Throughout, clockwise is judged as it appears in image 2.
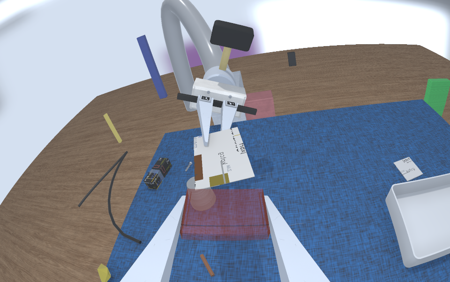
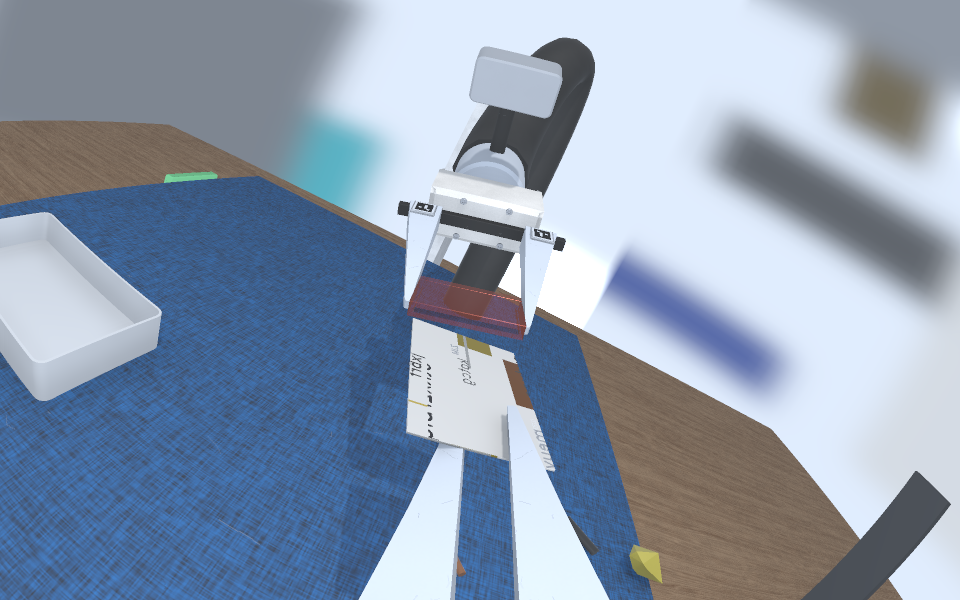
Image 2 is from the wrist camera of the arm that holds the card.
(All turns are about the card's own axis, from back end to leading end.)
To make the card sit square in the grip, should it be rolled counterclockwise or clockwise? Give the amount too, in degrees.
counterclockwise, 24°
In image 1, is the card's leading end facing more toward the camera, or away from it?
toward
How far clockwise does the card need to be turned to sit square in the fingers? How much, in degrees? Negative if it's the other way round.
-24
